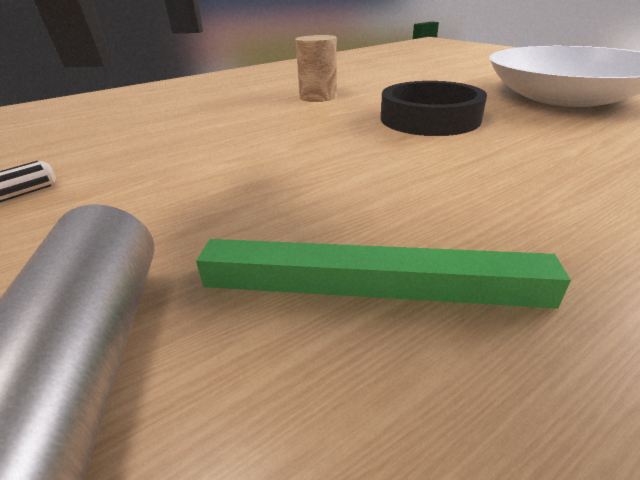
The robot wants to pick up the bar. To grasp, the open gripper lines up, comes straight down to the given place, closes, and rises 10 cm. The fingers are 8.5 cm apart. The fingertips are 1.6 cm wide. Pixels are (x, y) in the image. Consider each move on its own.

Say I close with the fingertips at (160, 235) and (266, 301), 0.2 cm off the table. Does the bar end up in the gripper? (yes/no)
no

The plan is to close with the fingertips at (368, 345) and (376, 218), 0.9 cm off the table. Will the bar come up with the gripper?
Yes.

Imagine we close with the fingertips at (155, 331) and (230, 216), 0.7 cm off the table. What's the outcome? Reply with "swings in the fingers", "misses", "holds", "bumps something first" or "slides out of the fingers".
bumps something first

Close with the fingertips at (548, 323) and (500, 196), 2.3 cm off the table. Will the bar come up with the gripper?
No
